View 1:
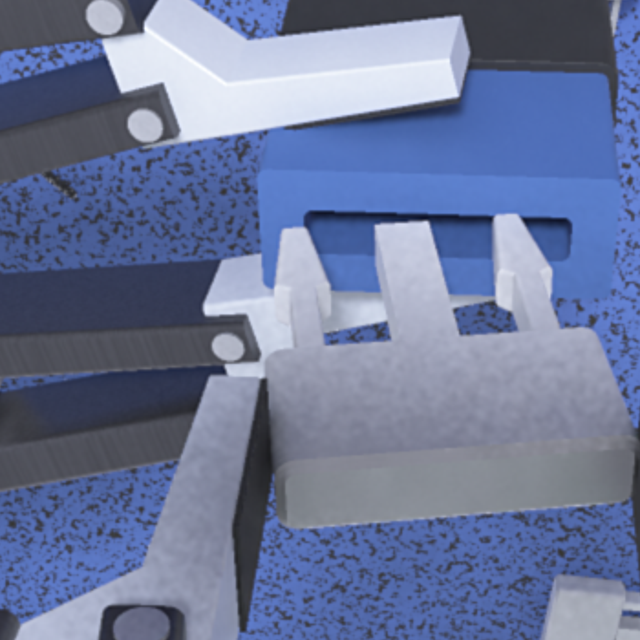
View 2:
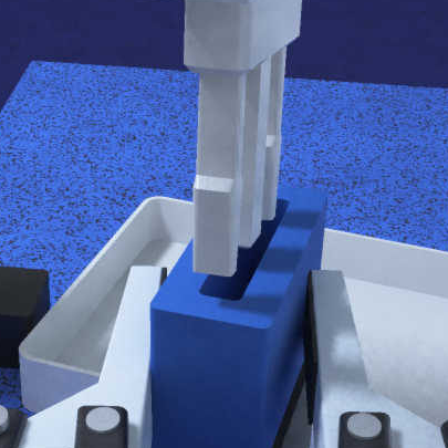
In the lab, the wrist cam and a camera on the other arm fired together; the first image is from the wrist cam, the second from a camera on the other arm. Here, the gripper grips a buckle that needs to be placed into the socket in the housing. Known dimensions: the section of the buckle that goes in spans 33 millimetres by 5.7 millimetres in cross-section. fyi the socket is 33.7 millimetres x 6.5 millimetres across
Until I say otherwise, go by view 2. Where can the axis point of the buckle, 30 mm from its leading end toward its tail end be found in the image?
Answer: (247, 40)
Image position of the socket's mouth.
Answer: (248, 243)
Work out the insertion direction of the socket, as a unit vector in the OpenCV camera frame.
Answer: [-0.03, 0.85, 0.53]
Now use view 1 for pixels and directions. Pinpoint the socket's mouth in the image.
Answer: (437, 235)
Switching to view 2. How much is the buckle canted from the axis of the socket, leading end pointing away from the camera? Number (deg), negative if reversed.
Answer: -10
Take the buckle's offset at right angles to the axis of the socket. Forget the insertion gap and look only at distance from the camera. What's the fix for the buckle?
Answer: Move it away from the camera.
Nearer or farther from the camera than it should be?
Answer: nearer
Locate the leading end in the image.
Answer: (237, 240)
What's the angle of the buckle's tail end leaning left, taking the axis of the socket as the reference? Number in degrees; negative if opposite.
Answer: 0
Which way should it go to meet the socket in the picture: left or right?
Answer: Right
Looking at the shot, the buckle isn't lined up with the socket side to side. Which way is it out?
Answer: Left
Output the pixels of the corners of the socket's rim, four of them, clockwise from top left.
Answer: (254, 194), (291, 200), (240, 301), (197, 294)
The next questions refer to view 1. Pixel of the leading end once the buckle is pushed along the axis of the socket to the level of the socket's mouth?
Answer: (402, 230)
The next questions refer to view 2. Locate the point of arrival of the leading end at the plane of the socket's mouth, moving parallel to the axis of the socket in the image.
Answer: (236, 256)
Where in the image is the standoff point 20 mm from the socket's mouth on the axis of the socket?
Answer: (254, 125)
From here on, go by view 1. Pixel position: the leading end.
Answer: (401, 241)
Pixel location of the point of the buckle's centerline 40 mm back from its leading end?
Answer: (447, 429)
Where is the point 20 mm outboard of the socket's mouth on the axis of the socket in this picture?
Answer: (432, 326)
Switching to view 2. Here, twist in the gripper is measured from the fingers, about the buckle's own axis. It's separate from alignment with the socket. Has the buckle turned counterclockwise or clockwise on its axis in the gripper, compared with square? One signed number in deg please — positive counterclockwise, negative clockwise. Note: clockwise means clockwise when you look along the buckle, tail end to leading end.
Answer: +1
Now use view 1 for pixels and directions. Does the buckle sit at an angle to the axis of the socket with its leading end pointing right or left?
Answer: left
